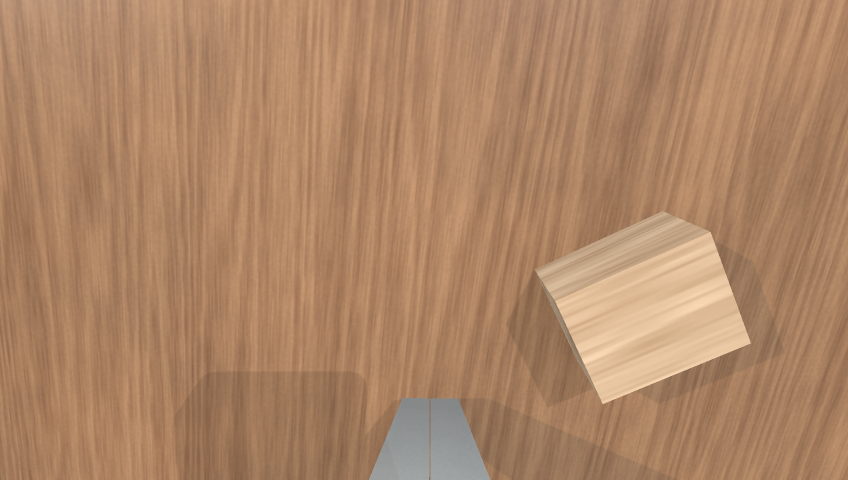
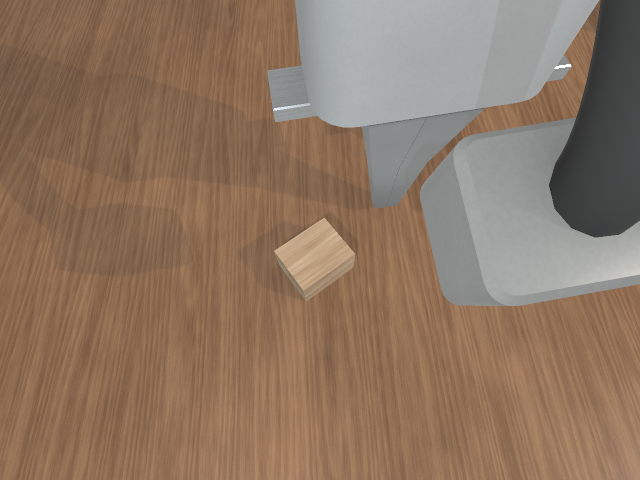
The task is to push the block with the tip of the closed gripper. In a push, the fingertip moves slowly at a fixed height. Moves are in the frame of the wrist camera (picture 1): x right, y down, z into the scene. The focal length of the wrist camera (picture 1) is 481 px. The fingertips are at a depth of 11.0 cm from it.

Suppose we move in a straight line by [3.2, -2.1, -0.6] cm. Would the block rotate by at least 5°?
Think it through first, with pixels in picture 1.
The push goes from [430, 410] to [577, 324].
In picture 1, it goes mostly right.
The center of mass is at [633, 303]. Projected to the push's height, it's at [627, 297].
The push's line passes through the center of mass.
Pushing right, through the center of mass, slides it with almost no turn.
Answer: No

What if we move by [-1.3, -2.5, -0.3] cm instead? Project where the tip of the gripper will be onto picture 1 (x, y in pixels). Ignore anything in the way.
[372, 303]

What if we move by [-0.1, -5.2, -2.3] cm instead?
[424, 167]
